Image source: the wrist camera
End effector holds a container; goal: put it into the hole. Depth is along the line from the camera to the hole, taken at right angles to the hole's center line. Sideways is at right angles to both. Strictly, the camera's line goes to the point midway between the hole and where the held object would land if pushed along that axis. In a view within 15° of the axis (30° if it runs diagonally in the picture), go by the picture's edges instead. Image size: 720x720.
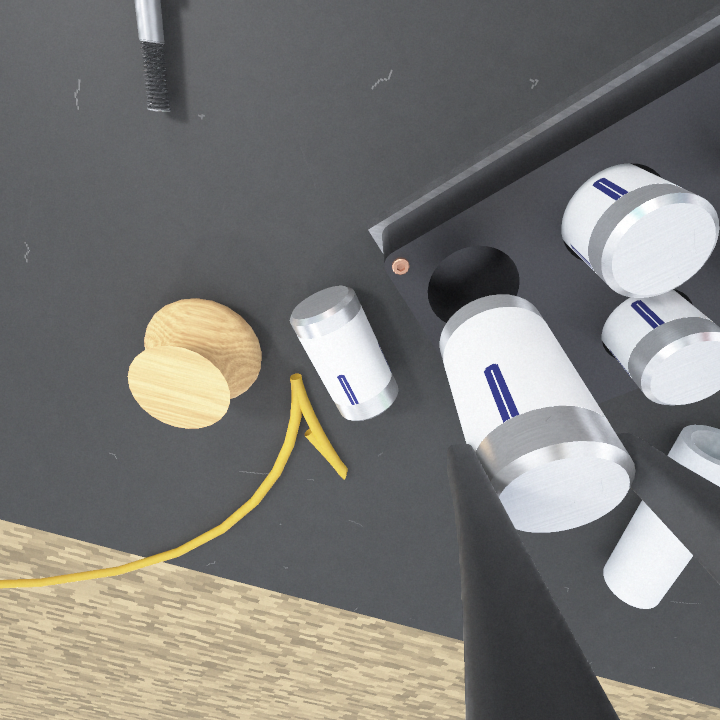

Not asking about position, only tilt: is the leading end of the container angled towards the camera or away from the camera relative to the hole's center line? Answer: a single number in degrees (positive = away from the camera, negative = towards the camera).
-5
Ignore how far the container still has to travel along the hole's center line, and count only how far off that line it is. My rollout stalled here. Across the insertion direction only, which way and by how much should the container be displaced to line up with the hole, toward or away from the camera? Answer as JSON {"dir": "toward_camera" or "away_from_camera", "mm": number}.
{"dir": "away_from_camera", "mm": 2.4}
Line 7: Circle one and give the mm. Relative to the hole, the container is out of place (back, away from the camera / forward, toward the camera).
Forward, toward the camera, 2.4 mm
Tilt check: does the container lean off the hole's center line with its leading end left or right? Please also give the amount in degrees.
1° left
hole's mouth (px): (473, 289)
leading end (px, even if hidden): (489, 334)
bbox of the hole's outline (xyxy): [427, 245, 519, 327]
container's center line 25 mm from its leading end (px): (514, 392)
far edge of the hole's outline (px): (487, 323)
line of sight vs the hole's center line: 30°
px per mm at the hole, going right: 2.9
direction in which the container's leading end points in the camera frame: [-0.04, -0.63, 0.77]
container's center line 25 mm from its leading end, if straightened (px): (511, 388)
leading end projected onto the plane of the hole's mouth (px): (468, 285)
